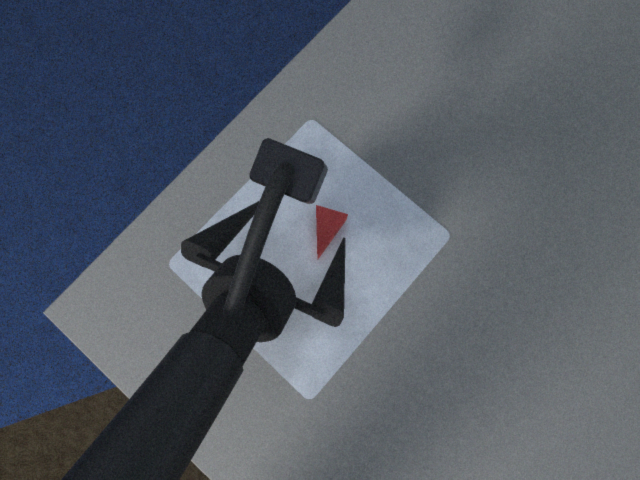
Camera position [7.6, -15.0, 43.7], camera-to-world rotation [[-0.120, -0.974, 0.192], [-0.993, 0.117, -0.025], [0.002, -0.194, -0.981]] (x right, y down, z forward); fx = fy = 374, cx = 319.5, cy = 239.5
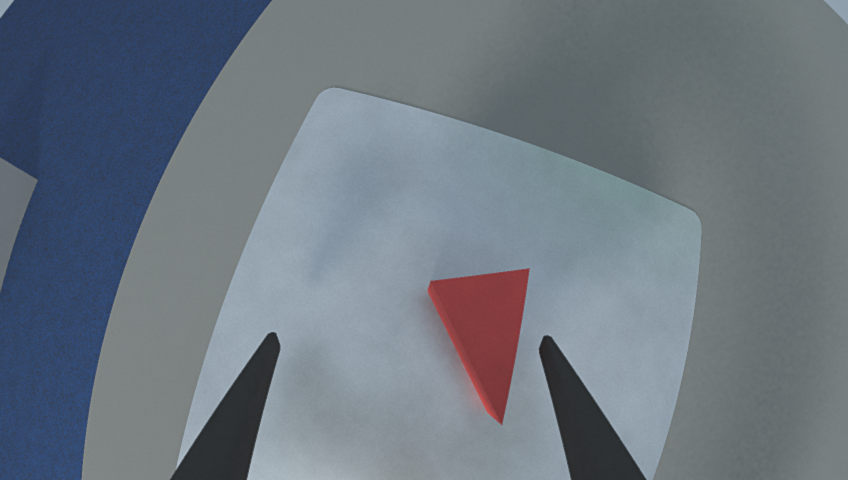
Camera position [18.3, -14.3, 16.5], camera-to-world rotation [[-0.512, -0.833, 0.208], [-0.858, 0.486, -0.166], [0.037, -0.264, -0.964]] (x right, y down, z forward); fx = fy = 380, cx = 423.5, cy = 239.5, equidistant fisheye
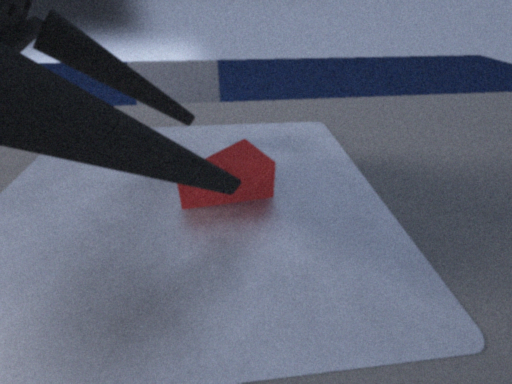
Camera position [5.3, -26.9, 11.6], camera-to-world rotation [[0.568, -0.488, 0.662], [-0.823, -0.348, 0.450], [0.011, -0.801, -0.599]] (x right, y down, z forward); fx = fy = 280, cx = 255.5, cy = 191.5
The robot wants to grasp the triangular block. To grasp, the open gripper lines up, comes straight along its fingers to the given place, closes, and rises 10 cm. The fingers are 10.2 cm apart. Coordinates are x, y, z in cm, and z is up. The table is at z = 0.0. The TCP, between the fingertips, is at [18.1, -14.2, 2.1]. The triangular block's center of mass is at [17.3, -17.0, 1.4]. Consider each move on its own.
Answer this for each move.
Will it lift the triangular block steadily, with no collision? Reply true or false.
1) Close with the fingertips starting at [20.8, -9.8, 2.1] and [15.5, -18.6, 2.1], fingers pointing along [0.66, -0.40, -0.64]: true
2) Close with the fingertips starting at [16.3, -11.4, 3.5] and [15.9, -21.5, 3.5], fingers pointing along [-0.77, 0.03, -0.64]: false
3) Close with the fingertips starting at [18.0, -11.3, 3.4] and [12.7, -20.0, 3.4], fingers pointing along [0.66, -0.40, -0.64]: false
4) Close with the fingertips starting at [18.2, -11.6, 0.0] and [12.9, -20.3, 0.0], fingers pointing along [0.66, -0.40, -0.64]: false
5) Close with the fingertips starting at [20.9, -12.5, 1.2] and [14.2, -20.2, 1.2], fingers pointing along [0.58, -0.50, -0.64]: true
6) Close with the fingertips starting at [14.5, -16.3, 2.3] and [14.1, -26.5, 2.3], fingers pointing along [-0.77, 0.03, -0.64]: false
